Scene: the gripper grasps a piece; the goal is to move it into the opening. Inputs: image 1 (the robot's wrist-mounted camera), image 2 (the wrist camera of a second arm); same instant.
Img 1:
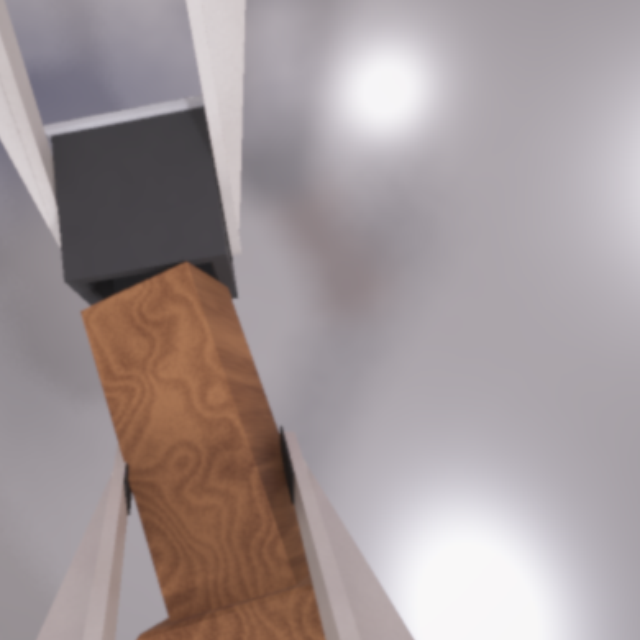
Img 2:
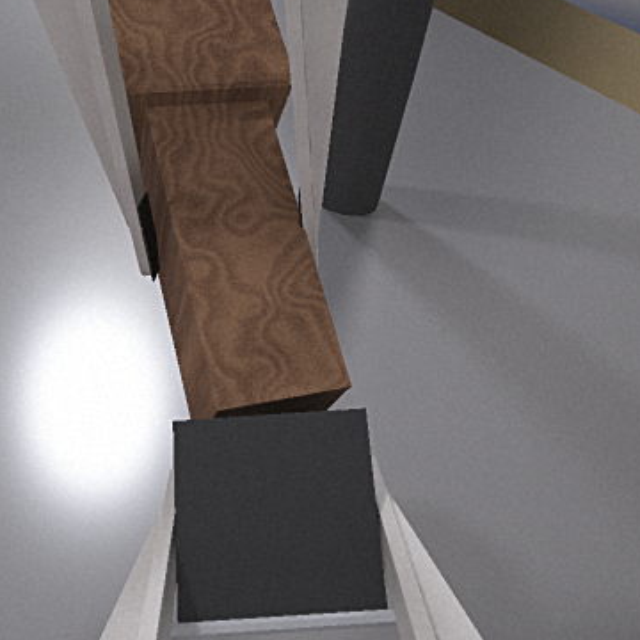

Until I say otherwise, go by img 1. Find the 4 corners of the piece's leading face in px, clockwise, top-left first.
(80, 311), (186, 261), (227, 287), (134, 329)
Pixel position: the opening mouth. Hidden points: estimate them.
(159, 290)
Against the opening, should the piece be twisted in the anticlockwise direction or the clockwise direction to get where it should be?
clockwise
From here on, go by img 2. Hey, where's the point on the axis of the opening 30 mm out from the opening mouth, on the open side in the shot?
(263, 320)
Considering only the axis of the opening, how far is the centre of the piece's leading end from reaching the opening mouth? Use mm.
3.4 mm
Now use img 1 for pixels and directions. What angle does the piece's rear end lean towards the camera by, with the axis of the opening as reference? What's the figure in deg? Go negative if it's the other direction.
3
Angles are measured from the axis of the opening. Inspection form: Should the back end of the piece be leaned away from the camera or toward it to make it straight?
The back end should be leaned 3° away from the camera.
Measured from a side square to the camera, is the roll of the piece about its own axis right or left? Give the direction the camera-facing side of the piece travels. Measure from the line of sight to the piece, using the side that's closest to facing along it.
left
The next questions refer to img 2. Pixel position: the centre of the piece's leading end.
(270, 417)
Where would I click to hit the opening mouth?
(270, 435)
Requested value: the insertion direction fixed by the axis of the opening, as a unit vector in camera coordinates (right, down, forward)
[0.06, 0.95, -0.32]
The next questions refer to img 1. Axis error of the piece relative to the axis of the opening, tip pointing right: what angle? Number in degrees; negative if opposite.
-10
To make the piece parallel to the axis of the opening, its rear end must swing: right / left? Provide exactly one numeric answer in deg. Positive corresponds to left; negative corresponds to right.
10
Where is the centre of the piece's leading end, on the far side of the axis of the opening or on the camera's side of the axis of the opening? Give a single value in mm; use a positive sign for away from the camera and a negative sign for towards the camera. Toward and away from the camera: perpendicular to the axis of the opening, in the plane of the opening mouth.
-3.8
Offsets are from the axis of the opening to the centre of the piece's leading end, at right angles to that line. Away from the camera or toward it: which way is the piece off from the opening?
toward
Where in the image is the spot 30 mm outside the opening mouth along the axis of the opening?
(172, 396)
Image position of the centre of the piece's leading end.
(157, 298)
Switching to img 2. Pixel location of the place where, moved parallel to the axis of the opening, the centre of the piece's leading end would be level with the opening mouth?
(270, 432)
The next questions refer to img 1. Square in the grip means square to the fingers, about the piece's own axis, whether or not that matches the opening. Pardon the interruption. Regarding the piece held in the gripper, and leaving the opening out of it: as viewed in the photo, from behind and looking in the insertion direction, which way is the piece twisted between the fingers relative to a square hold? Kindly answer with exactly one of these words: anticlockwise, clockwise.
anticlockwise
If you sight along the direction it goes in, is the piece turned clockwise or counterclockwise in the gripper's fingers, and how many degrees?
Counterclockwise, 21 degrees
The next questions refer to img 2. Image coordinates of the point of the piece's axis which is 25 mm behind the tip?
(245, 322)
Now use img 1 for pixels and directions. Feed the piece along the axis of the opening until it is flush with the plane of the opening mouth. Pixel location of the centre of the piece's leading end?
(156, 286)
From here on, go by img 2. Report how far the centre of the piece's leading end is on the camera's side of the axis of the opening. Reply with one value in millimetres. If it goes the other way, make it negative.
3.9
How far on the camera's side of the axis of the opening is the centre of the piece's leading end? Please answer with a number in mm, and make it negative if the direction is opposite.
3.9
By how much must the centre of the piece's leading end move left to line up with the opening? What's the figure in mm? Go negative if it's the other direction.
0.1
